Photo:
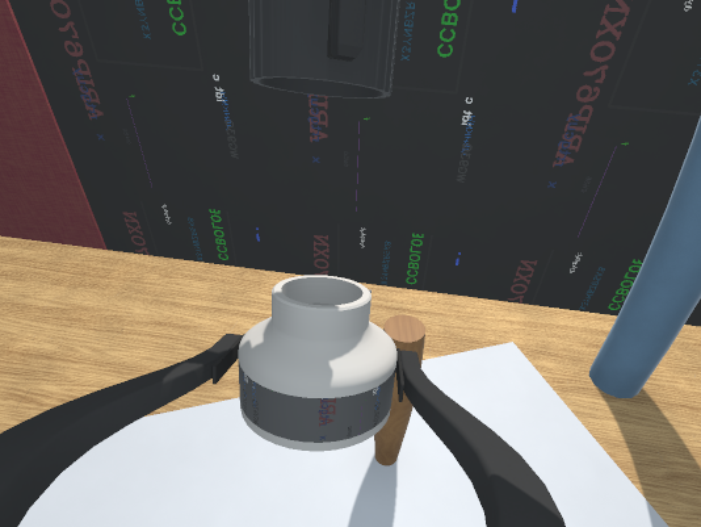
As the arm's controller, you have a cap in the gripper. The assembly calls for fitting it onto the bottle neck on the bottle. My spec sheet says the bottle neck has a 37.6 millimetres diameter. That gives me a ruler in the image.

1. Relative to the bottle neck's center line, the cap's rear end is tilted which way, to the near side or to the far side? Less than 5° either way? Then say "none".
none
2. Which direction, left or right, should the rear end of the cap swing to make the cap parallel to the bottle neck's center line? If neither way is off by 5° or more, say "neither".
neither
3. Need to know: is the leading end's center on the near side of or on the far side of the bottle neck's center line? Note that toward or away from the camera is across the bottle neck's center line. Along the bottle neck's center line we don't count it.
near side
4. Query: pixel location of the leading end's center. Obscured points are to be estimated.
(322, 88)
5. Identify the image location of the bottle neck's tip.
(322, 290)
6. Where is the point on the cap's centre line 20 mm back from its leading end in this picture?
(325, 10)
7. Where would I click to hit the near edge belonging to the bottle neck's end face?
(322, 308)
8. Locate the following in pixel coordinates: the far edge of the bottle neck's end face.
(322, 275)
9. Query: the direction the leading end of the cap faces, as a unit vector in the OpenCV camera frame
[-0.08, 0.92, 0.38]
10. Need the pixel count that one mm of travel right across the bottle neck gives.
2.6
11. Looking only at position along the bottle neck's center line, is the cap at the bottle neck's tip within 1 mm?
no
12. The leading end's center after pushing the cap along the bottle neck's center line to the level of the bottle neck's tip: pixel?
(314, 293)
